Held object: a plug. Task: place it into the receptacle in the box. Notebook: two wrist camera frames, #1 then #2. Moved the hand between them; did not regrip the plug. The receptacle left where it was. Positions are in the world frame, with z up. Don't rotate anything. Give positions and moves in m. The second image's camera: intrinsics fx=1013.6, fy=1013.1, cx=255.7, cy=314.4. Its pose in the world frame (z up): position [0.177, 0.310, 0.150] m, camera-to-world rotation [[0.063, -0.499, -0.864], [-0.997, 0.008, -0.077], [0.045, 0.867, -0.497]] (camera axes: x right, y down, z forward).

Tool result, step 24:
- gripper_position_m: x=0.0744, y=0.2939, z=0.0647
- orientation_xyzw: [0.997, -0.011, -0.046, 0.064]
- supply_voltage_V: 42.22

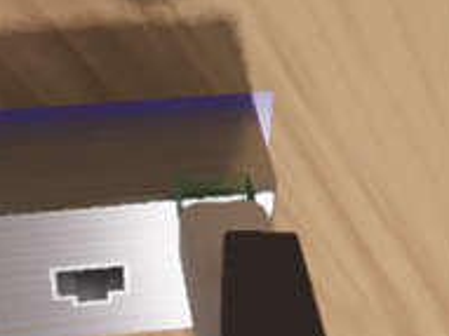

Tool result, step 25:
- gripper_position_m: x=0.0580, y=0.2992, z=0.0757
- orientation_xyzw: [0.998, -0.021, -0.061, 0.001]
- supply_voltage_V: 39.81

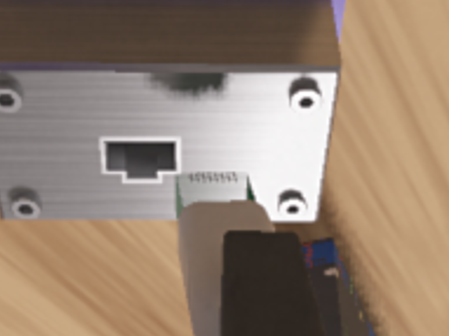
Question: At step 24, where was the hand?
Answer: x=0.0744, y=0.2939, z=0.0647
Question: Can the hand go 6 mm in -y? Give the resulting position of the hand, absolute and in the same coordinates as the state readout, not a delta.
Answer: x=0.0580, y=0.2932, z=0.0757
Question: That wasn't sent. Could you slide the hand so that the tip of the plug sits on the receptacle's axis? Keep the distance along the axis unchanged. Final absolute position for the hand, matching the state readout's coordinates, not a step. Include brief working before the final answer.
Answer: Now at x=0.0580, y=0.2992, z=0.0757
Move by x=-0.0031, y=0.0116, z=0.0004
x: 0.0580 - 0.0031 = 0.0549
y: 0.2992 + 0.0116 = 0.3108
z: 0.0757 + 0.0004 = 0.0761
Final answer: x=0.0549, y=0.3108, z=0.0761
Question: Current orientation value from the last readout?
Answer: [0.998, -0.021, -0.061, 0.001]
